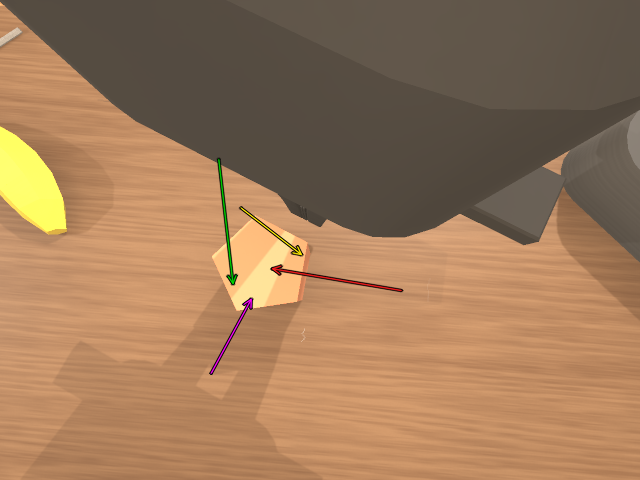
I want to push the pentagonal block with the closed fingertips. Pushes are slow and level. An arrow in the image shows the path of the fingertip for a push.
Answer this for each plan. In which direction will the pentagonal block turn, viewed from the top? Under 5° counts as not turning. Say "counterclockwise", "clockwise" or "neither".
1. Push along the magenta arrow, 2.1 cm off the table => neither
